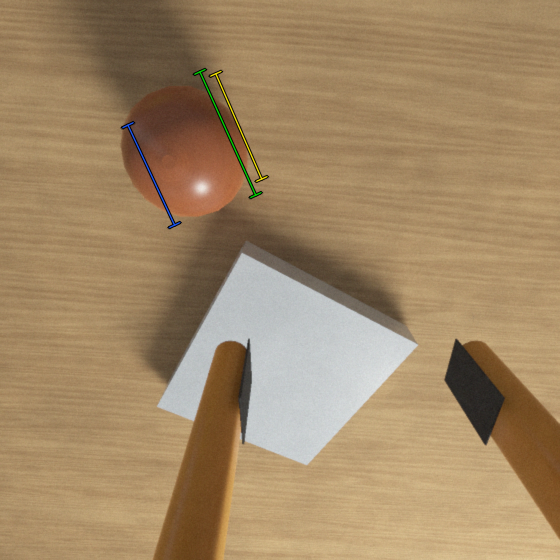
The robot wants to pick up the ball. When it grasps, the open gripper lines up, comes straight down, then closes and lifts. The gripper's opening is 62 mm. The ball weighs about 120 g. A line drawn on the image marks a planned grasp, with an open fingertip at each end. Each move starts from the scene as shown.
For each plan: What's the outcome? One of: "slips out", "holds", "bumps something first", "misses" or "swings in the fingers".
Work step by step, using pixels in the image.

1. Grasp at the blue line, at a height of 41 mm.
Open fingertips: [127, 125] and [174, 225]
Way in: a finger hits the ball at [129, 120].
Answer: bumps something first

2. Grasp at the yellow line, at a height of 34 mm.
Open fingertips: [215, 73] and [261, 179]
Way in: clear.
The fingers overlap it by 27 mm from their tips.
They meet a corner or a slope.
That's too steep for friction to hold.
Answer: slips out
